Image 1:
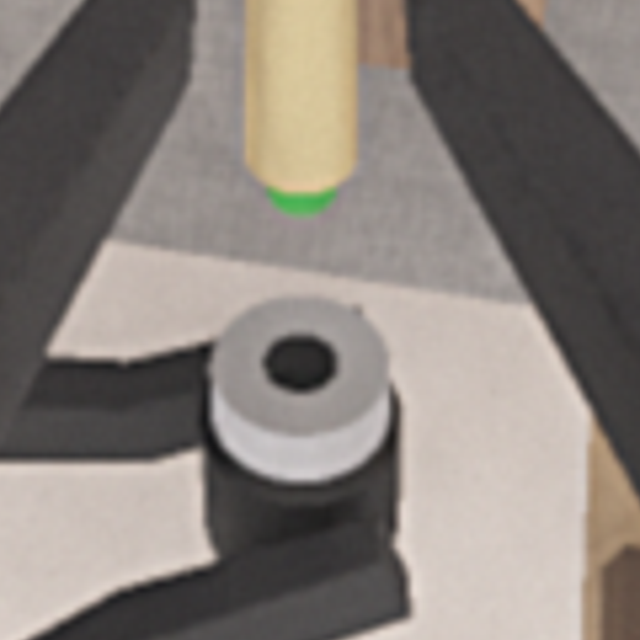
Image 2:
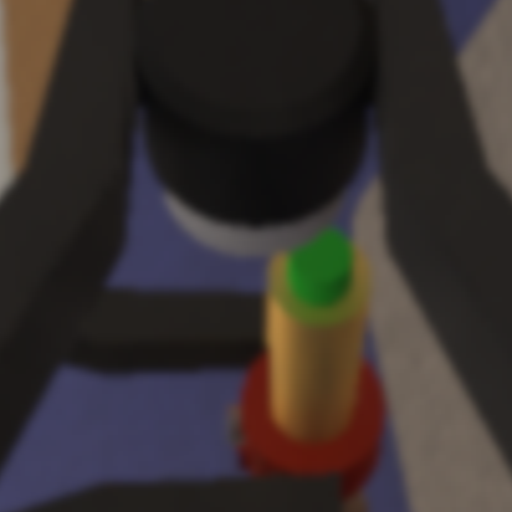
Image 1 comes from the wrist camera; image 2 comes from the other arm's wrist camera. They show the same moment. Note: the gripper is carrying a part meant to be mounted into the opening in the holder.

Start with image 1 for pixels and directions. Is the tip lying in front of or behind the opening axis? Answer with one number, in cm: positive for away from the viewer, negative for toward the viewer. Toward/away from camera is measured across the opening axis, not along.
+0.65
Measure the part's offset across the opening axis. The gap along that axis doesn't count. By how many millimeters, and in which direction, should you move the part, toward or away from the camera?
6.5 mm toward the camera
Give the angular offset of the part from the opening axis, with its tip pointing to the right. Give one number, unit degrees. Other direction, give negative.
0
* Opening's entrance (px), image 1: (300, 363)
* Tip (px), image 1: (301, 192)
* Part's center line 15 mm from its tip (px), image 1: (301, 71)
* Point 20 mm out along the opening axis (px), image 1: (300, 211)
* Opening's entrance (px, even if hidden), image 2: (255, 173)
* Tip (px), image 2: (321, 253)
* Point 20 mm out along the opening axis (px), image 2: (255, 276)
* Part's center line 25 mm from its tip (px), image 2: (315, 364)
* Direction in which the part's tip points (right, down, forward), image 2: [0.00, -0.63, -0.77]
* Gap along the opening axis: 1.61 cm
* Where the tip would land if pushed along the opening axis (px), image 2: (326, 168)
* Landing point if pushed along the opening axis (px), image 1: (302, 311)
